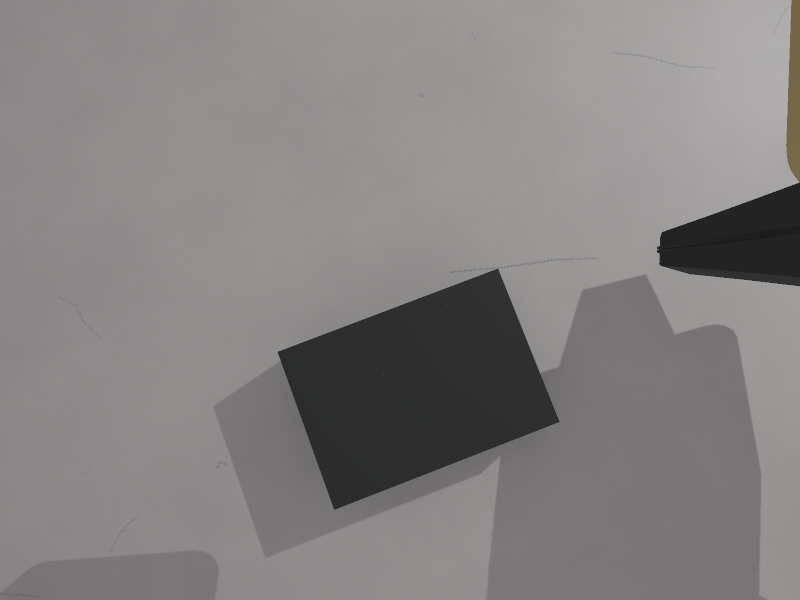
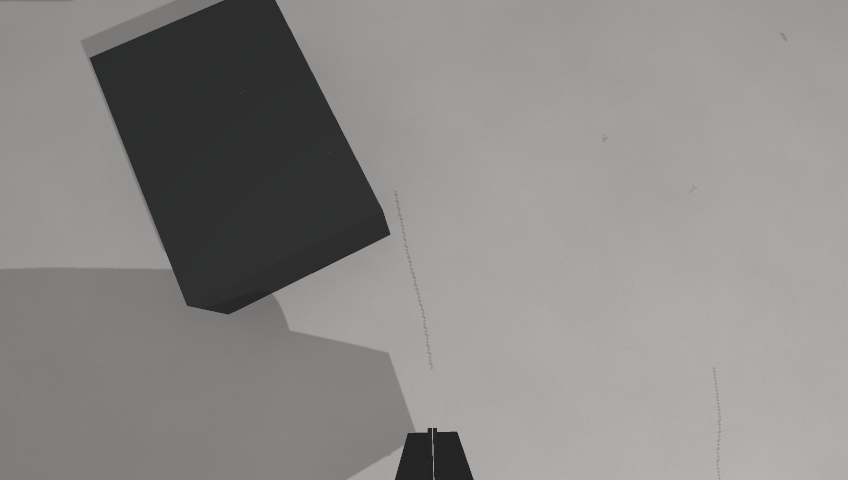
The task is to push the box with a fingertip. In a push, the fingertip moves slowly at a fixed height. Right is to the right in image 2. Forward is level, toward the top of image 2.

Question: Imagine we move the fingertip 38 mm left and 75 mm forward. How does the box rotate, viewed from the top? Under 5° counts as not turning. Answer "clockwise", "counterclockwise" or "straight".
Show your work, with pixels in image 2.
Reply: The push goes from (433, 455) to (293, 161).
In image 2, it goes mostly up.
The center of mass is at (247, 150). Projected to the push's height, it's at (239, 142).
The push's line passes right of the center of mass.
Pushing up, right of the center of mass, turns it counterclockwise.
Answer: counterclockwise
